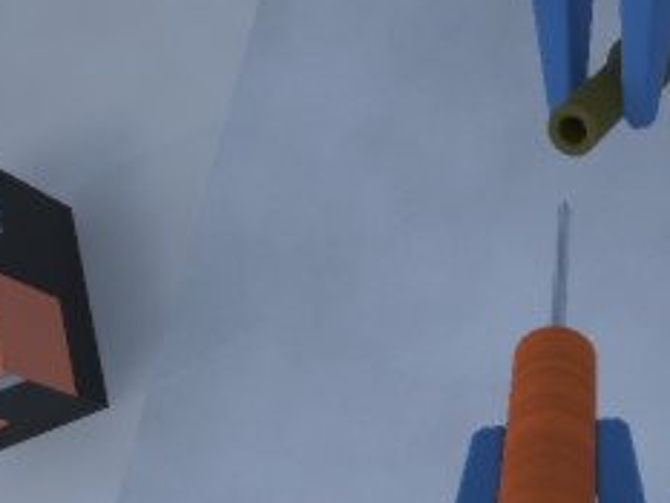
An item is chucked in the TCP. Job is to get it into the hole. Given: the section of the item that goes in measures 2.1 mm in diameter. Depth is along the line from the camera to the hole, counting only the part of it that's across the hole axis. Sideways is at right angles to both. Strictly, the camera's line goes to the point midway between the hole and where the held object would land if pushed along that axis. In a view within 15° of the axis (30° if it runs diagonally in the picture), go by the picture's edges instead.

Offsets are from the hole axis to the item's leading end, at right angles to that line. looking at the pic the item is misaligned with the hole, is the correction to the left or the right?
to the left
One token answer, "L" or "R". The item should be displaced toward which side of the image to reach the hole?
L
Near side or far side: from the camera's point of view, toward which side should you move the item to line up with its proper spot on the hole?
Near side
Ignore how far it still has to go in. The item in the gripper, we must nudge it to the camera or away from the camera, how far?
To the camera, 6.7 mm.
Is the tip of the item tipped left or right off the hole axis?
Left
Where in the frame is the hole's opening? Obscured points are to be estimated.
[572, 131]
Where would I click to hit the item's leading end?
[564, 201]
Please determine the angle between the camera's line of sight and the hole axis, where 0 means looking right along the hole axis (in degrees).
29°
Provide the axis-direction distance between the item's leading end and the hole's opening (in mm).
3.7 mm
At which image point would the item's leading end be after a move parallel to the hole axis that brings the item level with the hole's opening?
[574, 191]
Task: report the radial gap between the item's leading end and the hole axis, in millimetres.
9.1 mm
